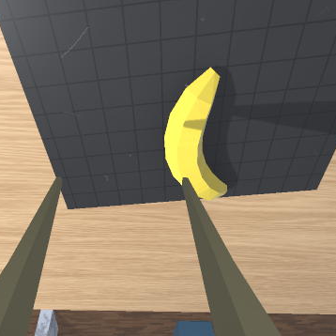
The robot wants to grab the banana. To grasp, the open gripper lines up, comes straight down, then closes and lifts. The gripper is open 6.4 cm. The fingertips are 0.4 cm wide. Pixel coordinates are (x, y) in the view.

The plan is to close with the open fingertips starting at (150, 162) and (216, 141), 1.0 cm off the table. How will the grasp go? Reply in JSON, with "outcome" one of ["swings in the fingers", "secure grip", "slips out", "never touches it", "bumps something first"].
{"outcome": "secure grip"}
